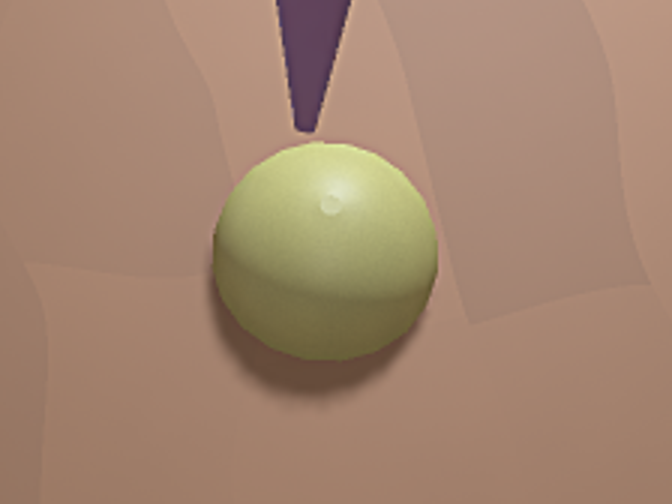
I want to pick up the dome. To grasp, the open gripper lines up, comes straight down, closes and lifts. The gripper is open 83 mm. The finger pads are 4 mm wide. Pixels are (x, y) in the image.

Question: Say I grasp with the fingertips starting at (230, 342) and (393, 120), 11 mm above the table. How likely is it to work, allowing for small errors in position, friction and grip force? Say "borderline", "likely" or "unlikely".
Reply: likely
